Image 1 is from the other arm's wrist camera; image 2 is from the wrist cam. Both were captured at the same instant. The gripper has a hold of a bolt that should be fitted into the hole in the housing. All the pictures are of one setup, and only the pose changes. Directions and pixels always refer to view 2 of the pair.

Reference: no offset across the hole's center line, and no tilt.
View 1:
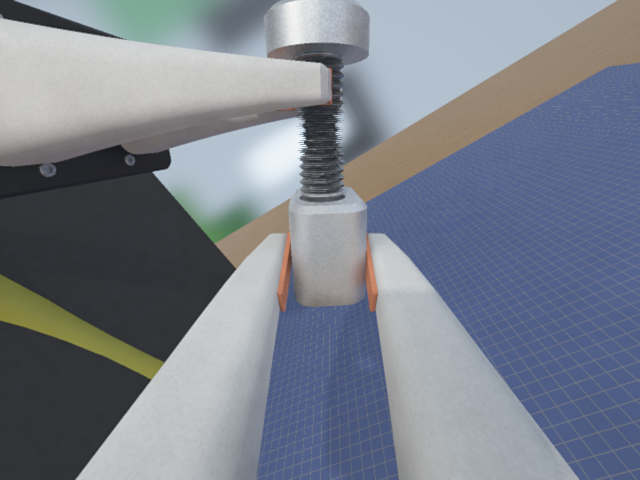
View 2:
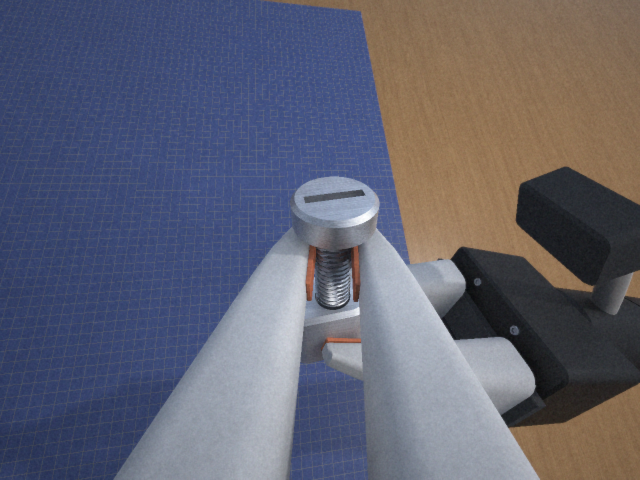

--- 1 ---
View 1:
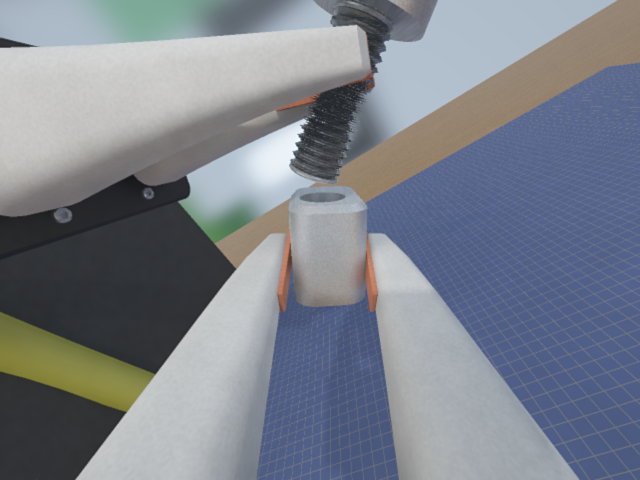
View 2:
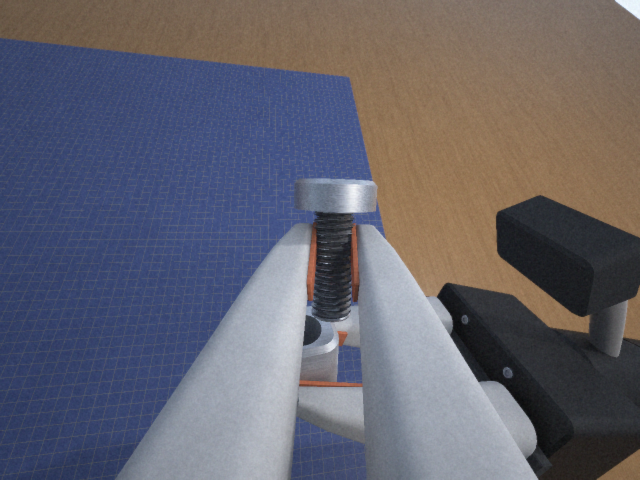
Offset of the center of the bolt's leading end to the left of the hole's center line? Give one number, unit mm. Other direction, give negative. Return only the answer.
-12
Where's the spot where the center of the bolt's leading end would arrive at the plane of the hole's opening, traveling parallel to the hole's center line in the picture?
(330, 330)

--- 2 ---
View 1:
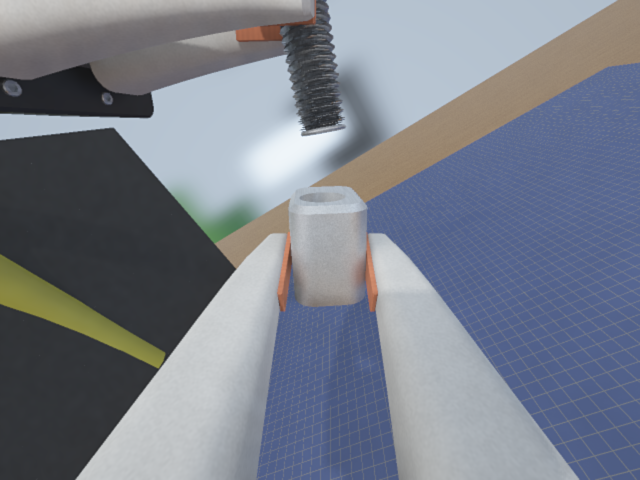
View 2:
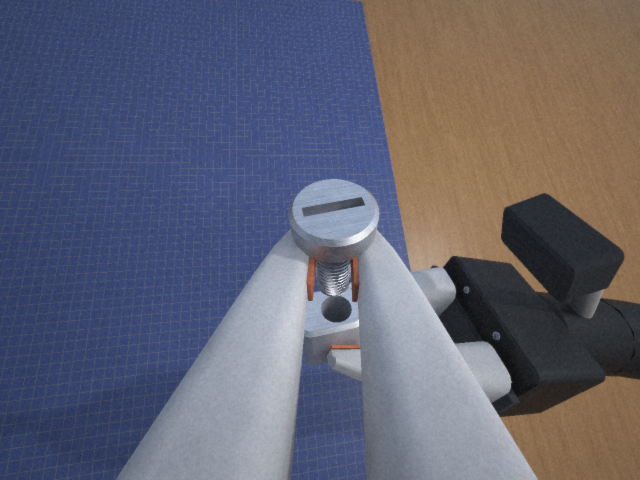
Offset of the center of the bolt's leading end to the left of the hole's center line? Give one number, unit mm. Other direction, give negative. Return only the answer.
+2
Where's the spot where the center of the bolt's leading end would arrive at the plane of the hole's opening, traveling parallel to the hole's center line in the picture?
(332, 307)
